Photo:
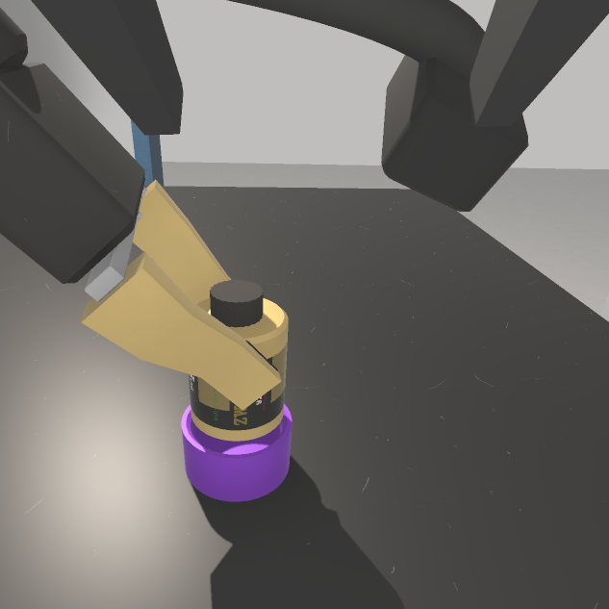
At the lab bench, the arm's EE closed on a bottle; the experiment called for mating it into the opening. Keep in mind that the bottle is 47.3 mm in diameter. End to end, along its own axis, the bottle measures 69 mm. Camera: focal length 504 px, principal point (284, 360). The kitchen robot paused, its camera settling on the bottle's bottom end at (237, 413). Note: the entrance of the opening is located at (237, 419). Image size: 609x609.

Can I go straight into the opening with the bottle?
Yes. It's lined up and straight, so slide it straight in.
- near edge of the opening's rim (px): (237, 451)
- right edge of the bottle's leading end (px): (279, 412)
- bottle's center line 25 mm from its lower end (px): (237, 373)
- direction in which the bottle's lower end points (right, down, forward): [-0.04, 0.84, 0.54]
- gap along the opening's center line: 0.4 cm
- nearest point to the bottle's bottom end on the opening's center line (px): (237, 413)
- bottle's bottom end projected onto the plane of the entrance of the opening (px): (237, 419)
